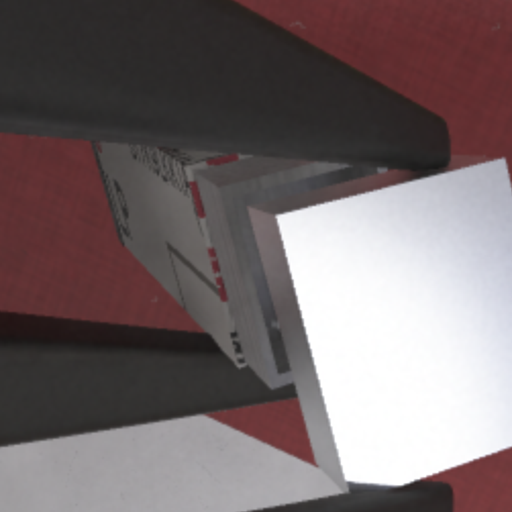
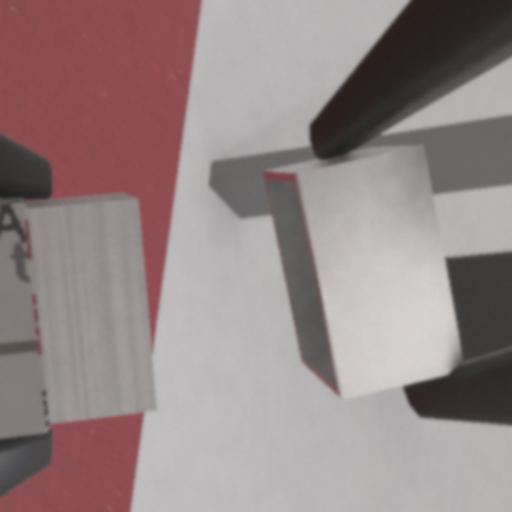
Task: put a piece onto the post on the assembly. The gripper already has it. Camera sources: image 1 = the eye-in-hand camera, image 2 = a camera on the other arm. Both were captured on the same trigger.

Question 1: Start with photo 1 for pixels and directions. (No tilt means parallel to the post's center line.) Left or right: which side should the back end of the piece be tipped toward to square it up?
Right
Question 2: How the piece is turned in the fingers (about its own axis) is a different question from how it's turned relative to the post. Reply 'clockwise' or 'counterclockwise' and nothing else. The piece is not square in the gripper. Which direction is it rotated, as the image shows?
counterclockwise
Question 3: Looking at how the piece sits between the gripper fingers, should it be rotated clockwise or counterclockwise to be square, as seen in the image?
Clockwise
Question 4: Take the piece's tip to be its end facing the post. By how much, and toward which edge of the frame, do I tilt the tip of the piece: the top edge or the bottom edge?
7° toward the top edge
